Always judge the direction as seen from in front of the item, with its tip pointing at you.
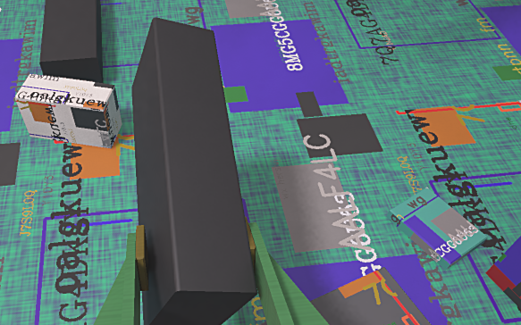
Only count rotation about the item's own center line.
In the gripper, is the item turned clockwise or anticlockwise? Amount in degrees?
anticlockwise, 18.8°
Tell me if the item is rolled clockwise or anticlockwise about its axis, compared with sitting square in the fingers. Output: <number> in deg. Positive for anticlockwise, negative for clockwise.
+18.8
